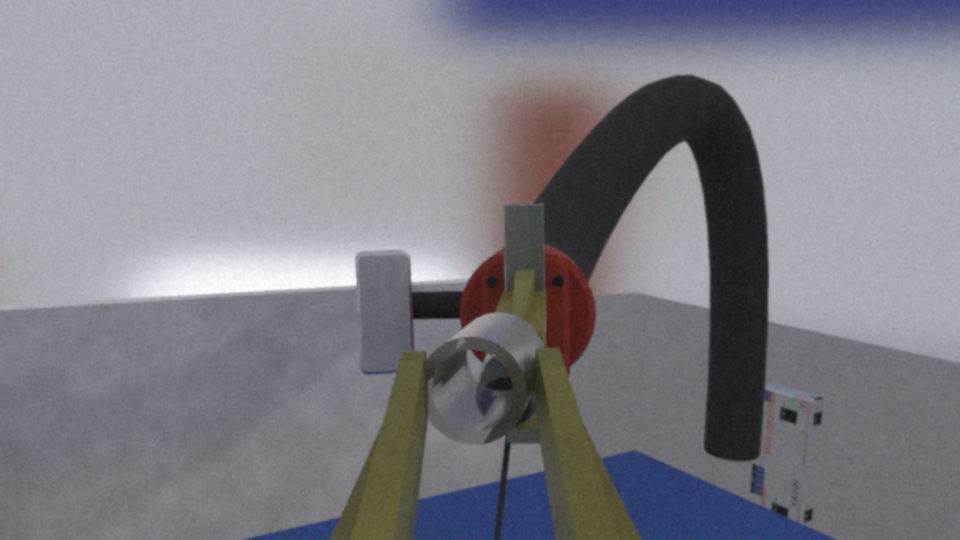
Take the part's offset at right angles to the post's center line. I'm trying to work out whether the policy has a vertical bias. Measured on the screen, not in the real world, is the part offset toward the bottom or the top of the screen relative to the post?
Top
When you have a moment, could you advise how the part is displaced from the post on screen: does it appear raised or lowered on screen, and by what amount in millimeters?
Raised, 11.4 mm
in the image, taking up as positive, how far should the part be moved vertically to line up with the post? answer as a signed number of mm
-11.4 mm
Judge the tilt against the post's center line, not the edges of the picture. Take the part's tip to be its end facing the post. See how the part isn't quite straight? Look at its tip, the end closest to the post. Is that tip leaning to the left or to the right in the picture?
Right
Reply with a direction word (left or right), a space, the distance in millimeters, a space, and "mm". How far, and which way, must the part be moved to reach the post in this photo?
right 1.0 mm
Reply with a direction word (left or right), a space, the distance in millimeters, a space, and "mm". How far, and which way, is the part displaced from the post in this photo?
left 1.0 mm
